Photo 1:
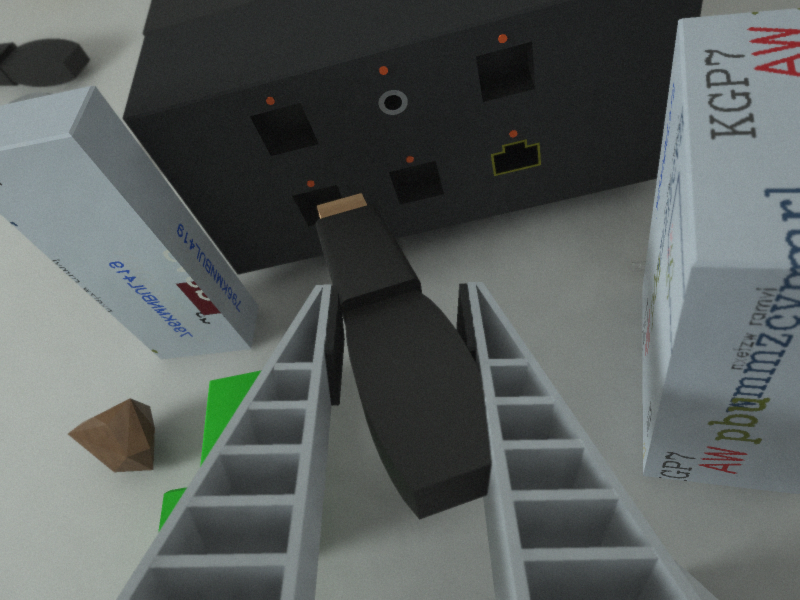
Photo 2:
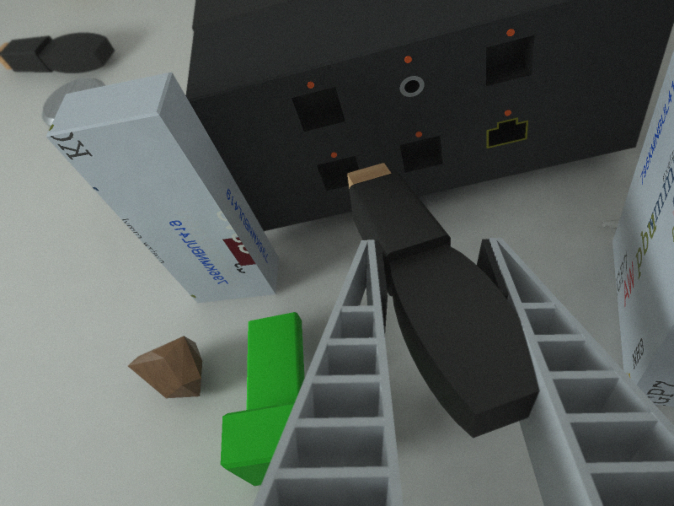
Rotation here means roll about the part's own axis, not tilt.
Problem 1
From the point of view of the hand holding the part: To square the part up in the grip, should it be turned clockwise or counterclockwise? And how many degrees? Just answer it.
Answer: clockwise, 6.5 degrees
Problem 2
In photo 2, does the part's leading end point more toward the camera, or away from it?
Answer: away
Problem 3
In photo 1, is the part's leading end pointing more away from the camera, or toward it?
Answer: away
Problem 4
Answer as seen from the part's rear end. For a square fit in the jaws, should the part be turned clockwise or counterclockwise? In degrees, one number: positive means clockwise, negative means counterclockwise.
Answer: +6.5
